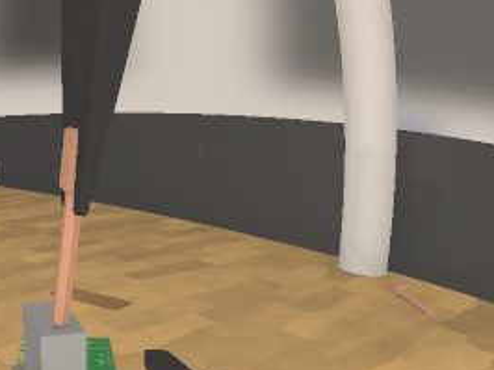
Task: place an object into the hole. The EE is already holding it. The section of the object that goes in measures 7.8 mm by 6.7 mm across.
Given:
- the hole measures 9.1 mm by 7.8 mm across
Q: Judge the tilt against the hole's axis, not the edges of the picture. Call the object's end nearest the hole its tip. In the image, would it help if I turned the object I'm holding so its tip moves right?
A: Yes
